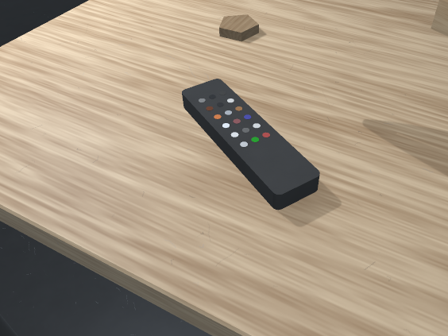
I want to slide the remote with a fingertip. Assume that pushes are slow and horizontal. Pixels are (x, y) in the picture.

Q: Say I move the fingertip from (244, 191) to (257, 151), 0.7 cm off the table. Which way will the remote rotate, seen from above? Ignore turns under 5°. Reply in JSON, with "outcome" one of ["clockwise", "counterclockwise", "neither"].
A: {"outcome": "counterclockwise"}
